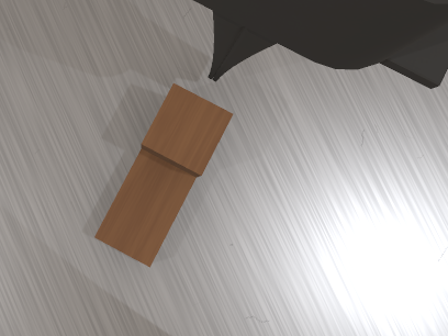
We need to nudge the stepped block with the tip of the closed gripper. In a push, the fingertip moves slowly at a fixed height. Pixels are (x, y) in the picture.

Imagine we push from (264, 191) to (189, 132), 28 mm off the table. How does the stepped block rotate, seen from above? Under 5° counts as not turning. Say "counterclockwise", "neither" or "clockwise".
counterclockwise
